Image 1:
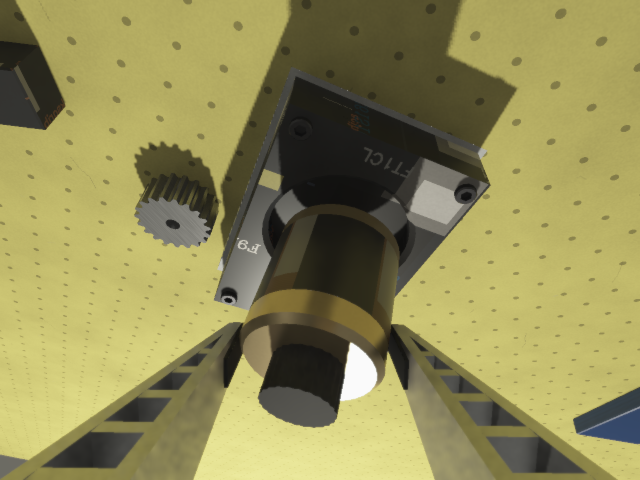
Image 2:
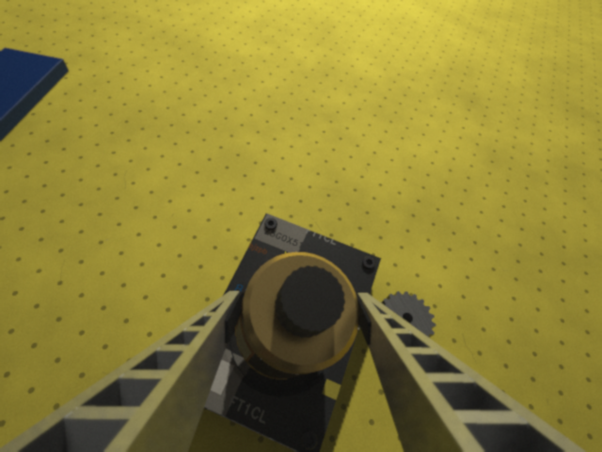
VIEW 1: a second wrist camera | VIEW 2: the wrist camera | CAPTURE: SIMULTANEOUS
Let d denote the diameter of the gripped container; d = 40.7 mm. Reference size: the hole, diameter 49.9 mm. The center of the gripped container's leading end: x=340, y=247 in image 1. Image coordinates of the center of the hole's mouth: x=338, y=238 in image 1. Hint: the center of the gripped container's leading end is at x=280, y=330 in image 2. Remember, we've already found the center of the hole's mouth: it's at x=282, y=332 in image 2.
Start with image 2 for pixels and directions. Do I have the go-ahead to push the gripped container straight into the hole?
No. Tilt the gripped container's back end 9 degrees to the left, pivoting on its leading end. Then slide it straight in.
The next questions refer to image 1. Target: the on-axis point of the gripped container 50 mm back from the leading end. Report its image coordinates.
x=305, y=377
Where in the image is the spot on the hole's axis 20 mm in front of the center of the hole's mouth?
x=336, y=281
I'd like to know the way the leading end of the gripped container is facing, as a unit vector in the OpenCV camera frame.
[0.22, -0.67, 0.71]
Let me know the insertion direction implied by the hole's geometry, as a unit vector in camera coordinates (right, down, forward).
[0.05, -0.68, 0.73]
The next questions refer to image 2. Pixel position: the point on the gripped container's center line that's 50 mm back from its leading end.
x=307, y=303
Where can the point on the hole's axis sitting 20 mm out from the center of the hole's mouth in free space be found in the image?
x=283, y=324
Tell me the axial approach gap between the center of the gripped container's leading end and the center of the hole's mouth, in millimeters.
4.3 mm
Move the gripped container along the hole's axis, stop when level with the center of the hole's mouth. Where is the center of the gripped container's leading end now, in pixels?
x=280, y=331
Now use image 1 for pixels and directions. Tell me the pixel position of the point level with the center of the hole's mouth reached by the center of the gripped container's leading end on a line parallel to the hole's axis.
x=340, y=238
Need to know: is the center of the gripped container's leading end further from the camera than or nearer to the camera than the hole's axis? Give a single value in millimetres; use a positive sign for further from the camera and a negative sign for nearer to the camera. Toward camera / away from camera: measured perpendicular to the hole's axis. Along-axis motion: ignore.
0.2
